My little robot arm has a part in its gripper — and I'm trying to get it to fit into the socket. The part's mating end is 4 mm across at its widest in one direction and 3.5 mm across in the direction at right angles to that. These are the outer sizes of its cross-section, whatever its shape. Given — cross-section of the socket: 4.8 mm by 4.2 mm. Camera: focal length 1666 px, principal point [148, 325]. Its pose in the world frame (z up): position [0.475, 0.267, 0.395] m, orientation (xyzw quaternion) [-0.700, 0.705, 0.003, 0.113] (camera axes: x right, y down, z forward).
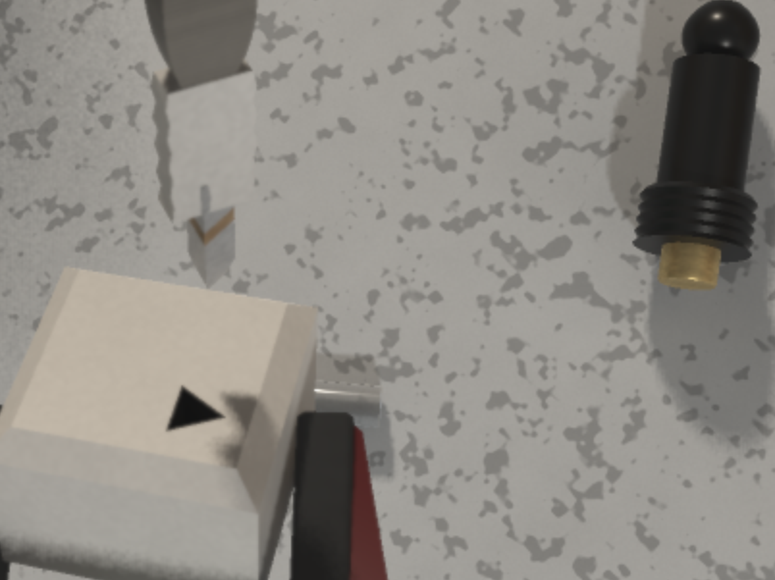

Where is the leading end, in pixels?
[210, 277]
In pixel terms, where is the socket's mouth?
[191, 411]
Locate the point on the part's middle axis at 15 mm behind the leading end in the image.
[205, 142]
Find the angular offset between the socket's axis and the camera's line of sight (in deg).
40.4
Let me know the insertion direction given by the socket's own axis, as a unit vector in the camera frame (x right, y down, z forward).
[0.05, 0.69, 0.73]
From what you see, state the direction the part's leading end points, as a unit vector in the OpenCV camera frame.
[0.05, 0.69, 0.73]
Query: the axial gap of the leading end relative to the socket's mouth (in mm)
9.7
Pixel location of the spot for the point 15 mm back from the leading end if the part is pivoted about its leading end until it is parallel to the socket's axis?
[205, 142]
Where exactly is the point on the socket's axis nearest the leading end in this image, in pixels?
[187, 334]
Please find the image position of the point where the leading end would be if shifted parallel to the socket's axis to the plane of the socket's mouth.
[213, 354]
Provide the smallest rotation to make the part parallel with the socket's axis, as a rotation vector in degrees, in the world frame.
[0, 0, 0]
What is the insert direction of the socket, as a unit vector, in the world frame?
[-0.56, 0.08, -0.82]
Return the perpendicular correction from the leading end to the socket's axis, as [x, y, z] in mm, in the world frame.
[-5.4, 1.4, 3.9]
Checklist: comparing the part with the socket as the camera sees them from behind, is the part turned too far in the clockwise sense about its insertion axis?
No
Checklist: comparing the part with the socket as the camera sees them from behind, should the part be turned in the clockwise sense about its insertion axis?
Yes
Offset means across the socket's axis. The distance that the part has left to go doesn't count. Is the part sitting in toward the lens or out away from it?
out
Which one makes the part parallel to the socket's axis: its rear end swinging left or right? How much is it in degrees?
0.0°
